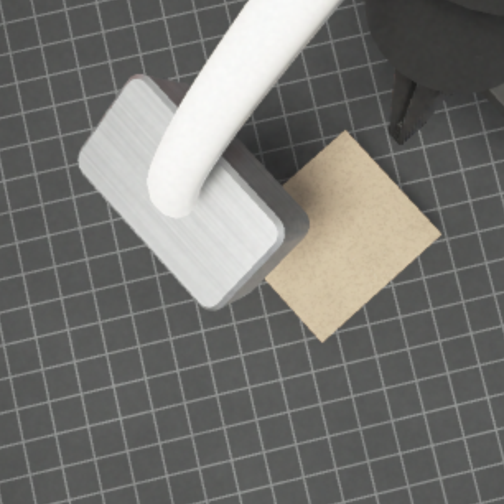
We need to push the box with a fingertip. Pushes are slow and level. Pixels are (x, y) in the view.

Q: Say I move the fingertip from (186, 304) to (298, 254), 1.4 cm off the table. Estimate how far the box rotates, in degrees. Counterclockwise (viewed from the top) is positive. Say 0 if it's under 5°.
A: 0
